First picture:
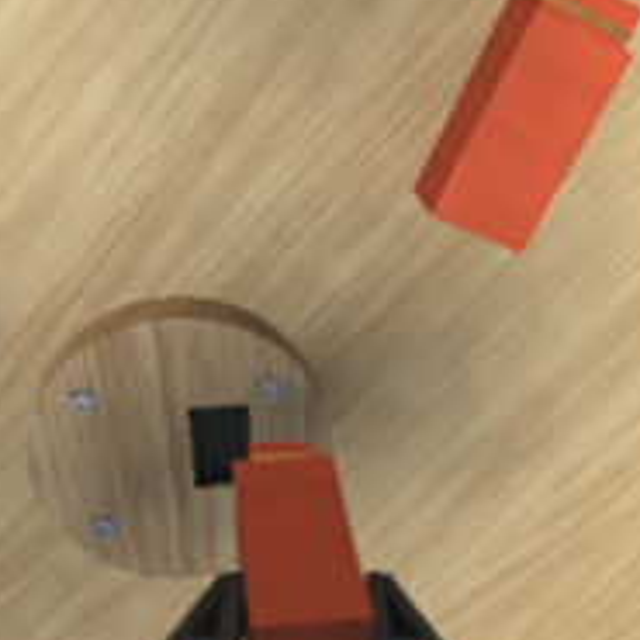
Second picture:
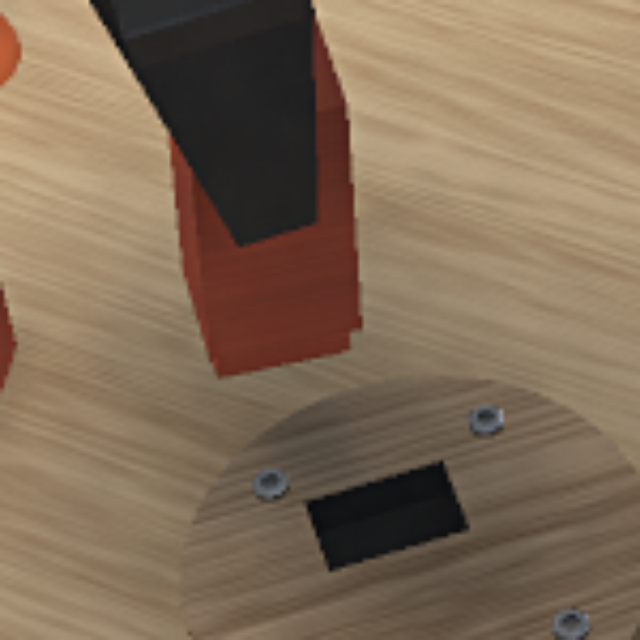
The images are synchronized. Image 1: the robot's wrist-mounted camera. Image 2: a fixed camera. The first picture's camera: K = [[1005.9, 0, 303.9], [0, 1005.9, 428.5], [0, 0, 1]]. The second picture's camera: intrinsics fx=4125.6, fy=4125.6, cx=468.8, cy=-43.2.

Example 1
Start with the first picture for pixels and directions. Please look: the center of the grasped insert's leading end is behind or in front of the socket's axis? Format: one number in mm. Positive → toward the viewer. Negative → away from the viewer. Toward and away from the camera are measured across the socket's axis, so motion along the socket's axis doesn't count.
9
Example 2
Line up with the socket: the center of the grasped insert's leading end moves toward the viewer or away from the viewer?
away
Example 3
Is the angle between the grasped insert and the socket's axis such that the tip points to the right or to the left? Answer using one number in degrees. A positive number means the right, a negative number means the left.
0
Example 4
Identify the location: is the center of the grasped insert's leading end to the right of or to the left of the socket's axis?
right
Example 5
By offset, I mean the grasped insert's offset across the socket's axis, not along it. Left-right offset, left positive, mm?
-11 mm
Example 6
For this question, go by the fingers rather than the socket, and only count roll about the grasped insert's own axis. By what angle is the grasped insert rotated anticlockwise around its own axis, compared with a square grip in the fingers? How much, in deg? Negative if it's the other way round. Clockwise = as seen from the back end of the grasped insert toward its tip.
-1
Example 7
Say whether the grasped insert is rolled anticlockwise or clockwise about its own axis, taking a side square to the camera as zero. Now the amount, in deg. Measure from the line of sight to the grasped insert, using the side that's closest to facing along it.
clockwise, 7°
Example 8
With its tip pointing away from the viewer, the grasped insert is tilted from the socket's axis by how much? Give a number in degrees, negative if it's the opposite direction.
-4
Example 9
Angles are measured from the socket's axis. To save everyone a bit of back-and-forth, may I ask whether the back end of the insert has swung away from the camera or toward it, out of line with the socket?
Away
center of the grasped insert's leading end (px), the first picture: (279, 480)
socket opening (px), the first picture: (221, 446)
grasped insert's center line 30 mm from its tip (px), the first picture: (297, 592)
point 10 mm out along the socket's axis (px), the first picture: (223, 471)
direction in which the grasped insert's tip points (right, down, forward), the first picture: [-0.12, -0.55, 0.83]
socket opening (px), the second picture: (386, 515)
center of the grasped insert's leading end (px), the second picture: (274, 337)
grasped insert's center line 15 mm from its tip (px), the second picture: (268, 257)
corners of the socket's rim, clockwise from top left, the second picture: (303, 502), (442, 460), (470, 529), (329, 572)
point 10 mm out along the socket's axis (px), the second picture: (378, 468)
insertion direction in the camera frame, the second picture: [0.09, 0.73, 0.68]
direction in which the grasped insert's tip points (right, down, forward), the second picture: [0.03, 0.75, 0.66]
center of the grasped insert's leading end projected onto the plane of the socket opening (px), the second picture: (302, 481)
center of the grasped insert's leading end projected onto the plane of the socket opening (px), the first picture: (266, 404)
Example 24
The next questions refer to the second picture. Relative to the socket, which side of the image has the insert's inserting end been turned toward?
Left
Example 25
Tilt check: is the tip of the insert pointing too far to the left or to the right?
left
